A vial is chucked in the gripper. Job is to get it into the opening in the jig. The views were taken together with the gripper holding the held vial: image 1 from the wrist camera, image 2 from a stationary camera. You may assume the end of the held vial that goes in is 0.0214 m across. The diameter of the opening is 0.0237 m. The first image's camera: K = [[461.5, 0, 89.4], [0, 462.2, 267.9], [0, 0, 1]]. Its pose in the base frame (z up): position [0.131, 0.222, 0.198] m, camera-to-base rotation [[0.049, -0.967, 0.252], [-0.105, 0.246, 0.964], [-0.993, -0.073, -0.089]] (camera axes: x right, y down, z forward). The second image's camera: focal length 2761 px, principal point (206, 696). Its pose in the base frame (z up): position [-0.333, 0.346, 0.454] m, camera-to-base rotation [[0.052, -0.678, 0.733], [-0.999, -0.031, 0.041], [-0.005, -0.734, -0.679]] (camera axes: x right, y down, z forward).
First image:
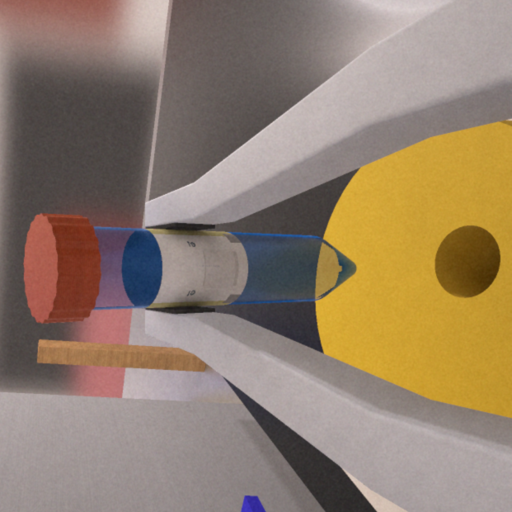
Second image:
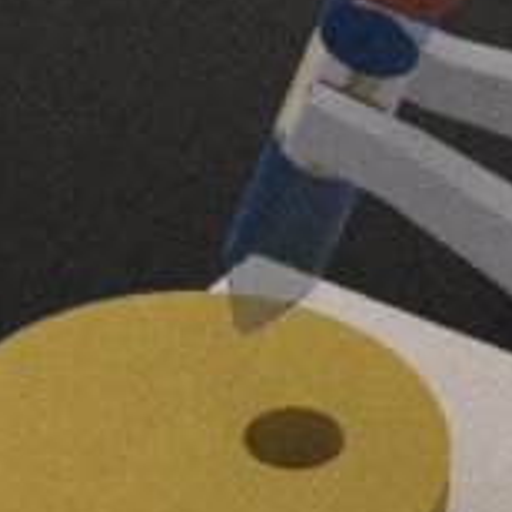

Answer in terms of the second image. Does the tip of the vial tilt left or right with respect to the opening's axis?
left
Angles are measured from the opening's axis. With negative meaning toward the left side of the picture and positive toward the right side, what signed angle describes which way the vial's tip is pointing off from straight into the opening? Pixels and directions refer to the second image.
-17°
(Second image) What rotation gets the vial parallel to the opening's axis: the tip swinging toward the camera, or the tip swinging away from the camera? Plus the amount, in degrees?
9 degrees toward
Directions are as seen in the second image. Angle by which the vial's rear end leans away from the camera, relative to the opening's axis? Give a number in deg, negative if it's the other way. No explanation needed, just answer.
-9
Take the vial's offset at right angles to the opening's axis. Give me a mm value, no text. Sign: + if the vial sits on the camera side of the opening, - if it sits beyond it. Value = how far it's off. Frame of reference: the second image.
1.5
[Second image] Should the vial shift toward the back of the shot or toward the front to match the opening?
Toward the back
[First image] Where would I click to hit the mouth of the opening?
(465, 261)
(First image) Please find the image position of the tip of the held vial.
(349, 268)
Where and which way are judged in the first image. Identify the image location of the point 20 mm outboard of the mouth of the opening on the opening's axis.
(408, 257)
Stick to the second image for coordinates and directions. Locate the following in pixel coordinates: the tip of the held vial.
(244, 325)
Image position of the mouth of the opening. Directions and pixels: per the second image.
(294, 438)
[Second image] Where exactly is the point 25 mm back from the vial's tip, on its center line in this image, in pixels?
(279, 246)
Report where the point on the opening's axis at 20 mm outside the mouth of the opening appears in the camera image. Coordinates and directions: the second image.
(295, 367)
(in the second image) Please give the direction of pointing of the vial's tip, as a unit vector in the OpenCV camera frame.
[-0.29, 0.58, 0.76]
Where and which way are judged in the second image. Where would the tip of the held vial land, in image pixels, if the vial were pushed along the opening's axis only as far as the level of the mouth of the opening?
(244, 441)
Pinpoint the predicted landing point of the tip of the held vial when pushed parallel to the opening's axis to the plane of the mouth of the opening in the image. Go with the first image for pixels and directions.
(436, 275)
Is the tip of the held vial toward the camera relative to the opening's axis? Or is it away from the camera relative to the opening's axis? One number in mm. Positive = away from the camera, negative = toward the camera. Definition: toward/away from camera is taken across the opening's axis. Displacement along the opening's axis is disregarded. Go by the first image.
10.5
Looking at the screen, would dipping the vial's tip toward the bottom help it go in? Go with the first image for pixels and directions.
Yes
